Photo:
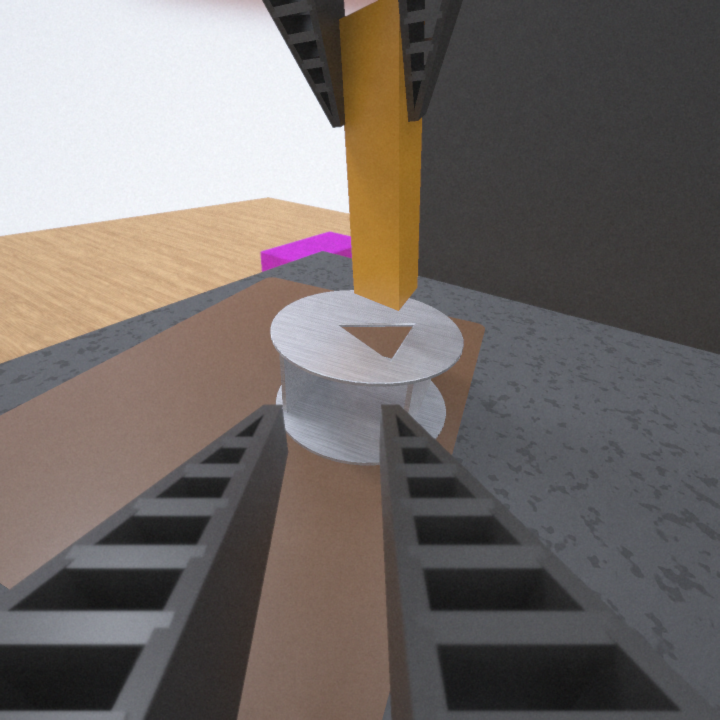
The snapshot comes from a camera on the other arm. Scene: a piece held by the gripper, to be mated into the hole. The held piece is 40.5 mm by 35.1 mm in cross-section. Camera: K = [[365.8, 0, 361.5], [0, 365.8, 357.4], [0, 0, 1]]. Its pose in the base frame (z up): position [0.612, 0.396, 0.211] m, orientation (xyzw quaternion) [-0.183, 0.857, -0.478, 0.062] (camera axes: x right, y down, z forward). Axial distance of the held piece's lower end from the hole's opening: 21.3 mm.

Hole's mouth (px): (380, 334)
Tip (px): (389, 296)
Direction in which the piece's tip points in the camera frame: [0.05, 0.87, 0.49]
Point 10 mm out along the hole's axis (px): (382, 319)
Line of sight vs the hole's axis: 61°
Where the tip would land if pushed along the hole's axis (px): (386, 328)
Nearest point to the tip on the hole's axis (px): (384, 302)

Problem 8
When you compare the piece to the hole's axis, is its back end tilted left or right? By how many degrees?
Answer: Left, 7°

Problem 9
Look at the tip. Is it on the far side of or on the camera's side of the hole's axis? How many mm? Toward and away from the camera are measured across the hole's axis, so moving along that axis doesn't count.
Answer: Far side, 9.3 mm

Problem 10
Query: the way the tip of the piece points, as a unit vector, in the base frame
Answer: [-0.13, 0.00, -0.99]

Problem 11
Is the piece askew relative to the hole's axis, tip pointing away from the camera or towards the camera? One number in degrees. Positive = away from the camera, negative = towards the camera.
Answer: -2

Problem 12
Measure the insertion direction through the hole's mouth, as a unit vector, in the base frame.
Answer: [0.00, 0.00, -1.00]

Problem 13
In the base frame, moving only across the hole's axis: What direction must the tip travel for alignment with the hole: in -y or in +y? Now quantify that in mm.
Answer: +y, 9.7 mm

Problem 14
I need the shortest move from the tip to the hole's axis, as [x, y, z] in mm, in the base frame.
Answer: [0.2, 9.7, 0.0]

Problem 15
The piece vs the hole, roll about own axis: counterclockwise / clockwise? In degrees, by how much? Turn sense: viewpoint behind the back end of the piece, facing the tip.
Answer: 0°
